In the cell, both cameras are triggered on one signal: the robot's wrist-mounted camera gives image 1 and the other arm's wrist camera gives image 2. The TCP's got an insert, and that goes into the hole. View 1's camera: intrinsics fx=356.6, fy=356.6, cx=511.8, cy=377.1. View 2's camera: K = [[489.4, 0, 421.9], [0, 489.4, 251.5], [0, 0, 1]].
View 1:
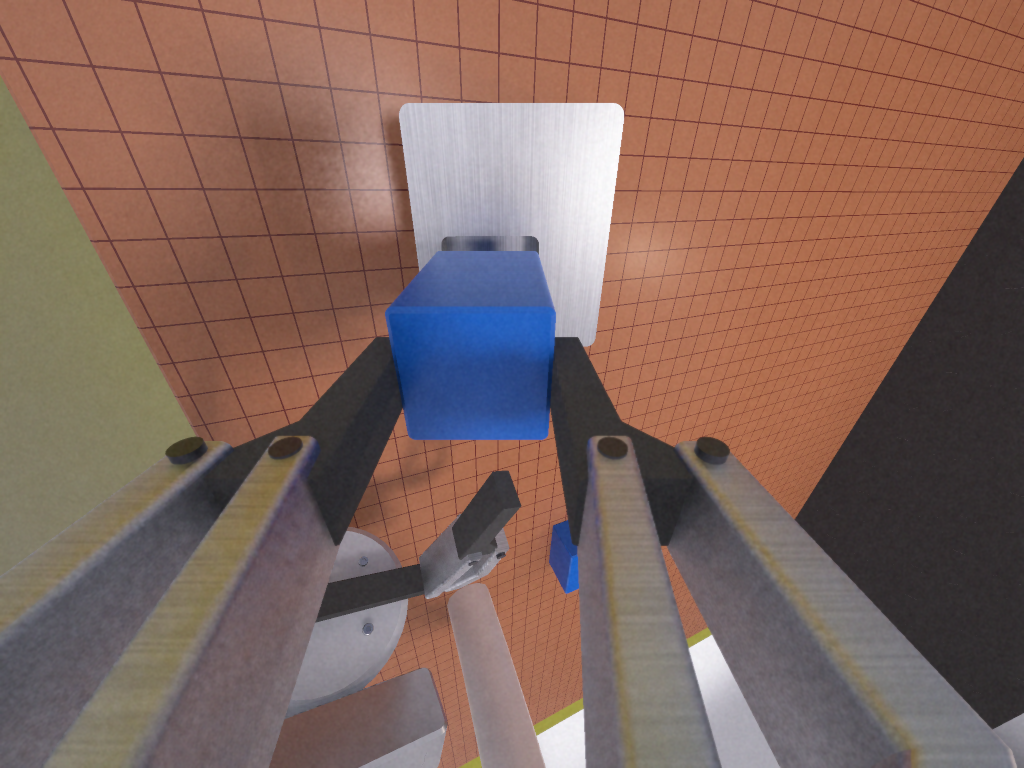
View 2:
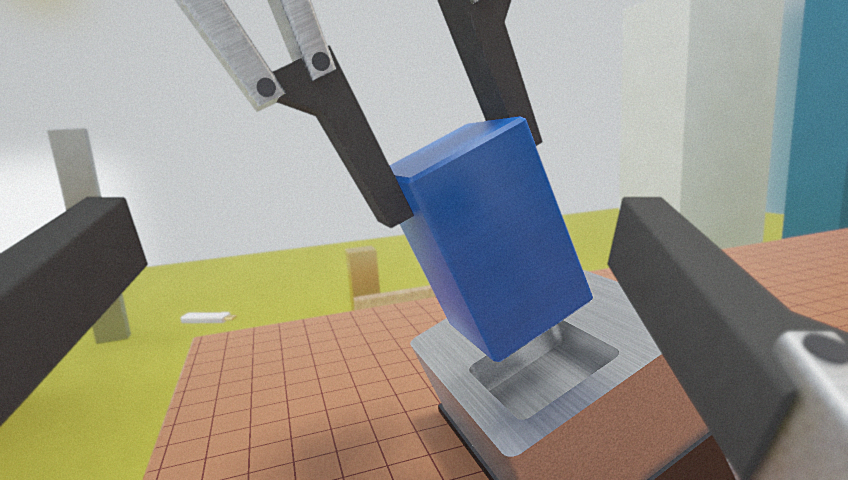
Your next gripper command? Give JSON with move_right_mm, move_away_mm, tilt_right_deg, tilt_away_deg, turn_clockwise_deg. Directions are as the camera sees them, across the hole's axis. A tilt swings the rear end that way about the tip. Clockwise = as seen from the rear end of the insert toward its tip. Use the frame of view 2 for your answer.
{"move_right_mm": 0.3, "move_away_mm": 0.1, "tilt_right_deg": 1, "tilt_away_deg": 0, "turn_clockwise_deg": 0}
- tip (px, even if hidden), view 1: (488, 300)
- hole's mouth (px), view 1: (491, 285)
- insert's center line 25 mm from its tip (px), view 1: (484, 324)
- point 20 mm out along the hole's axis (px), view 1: (489, 299)
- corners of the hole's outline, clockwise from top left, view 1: (440, 236), (539, 236), (536, 328), (449, 328)
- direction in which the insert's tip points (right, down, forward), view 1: [0.00, -0.51, 0.86]
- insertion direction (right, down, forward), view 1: [-0.01, -0.51, 0.86]
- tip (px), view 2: (516, 313)
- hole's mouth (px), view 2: (538, 361)
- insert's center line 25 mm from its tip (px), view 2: (489, 252)
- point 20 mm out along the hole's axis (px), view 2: (518, 316)
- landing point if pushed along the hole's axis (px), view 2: (537, 361)
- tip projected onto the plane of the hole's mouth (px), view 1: (490, 285)
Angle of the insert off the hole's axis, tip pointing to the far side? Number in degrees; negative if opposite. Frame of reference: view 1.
0
